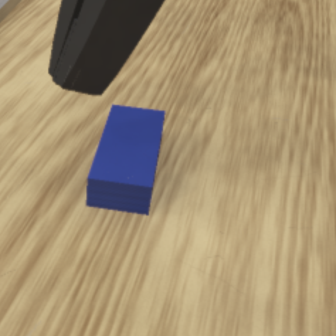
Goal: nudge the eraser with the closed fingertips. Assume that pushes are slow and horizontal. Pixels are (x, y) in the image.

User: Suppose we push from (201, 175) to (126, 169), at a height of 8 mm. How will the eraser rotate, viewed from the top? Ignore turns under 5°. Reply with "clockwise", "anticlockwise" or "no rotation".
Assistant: clockwise
